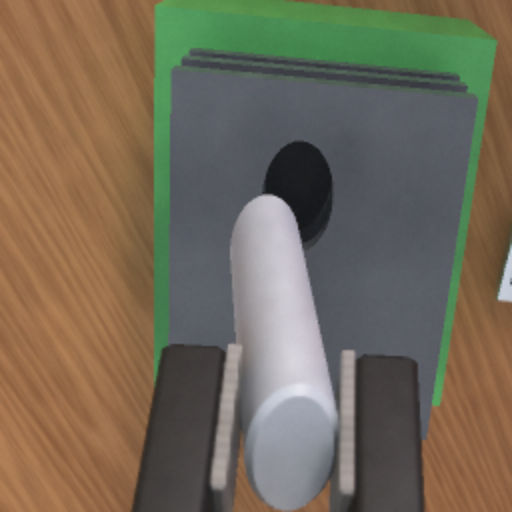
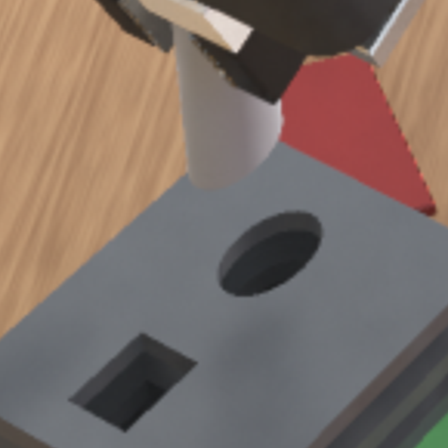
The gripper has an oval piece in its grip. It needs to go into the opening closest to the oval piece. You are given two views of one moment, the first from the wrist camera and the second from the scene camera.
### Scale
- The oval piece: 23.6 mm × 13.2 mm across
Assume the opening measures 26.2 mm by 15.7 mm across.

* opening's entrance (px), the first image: (297, 198)
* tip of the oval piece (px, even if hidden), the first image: (264, 247)
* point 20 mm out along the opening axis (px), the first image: (295, 230)
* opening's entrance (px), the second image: (270, 253)
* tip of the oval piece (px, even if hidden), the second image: (235, 148)
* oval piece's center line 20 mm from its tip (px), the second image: (230, 88)
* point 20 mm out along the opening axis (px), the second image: (264, 181)
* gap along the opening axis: 27.0 mm
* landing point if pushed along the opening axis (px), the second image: (244, 245)
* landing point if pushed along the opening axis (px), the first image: (272, 202)
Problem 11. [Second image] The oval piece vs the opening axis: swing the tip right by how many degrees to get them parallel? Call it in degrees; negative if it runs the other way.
0
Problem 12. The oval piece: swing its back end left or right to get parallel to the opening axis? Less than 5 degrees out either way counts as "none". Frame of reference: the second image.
none
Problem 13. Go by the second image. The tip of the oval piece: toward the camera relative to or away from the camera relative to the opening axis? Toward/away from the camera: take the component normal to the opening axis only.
away
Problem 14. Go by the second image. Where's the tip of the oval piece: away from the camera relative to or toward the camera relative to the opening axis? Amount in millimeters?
away, 2.8 mm
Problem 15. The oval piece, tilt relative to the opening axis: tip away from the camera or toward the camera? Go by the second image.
away
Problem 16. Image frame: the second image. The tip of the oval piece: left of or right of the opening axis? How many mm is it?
left, 5.0 mm
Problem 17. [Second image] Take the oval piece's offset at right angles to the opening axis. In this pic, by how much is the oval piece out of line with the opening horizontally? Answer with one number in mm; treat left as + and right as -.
+5.0 mm
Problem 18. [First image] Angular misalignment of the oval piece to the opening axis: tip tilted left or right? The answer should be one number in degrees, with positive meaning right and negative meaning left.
-8
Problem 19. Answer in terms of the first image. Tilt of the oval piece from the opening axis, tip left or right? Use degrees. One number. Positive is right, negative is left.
-8
